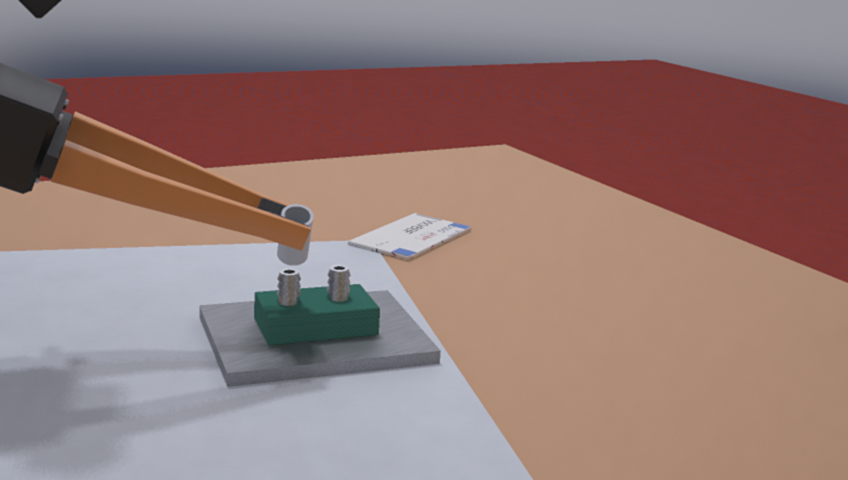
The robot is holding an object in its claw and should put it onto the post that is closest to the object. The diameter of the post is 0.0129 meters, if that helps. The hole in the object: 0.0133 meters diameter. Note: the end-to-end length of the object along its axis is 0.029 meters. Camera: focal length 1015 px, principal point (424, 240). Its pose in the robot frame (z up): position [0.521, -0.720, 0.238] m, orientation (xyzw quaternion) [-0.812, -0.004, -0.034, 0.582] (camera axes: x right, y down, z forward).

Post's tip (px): (289, 271)
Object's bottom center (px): (292, 254)
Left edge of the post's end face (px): (279, 271)
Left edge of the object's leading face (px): (276, 253)
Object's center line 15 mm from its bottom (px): (294, 235)
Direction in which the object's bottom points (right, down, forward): [-0.18, 0.69, 0.70]
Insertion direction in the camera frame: [-0.06, 0.95, 0.32]
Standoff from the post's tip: 11.7 mm
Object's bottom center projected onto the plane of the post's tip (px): (292, 275)
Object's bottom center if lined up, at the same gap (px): (289, 251)
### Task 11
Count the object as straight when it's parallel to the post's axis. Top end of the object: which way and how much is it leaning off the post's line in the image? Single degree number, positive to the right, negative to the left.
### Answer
4.2°
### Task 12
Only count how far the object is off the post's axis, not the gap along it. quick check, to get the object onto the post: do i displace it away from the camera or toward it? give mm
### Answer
away from the camera, 5.3 mm
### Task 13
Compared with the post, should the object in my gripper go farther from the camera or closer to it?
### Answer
It should go farther from the camera.
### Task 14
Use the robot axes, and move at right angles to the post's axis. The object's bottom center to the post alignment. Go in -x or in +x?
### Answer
-x
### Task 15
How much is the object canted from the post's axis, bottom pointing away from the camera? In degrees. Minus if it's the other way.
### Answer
27.1
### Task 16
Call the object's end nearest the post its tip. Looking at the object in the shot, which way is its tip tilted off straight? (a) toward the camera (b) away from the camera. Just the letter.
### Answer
b
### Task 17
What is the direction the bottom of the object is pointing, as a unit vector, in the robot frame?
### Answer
[-0.11, 0.45, -0.89]
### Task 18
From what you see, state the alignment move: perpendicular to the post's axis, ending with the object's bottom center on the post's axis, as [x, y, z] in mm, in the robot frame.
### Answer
[-2.0, 5.1, 0.0]
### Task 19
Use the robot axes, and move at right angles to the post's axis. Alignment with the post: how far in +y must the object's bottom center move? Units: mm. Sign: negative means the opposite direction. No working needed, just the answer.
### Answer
5.1
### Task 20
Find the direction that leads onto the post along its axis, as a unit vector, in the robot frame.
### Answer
[0.00, 0.00, -1.00]
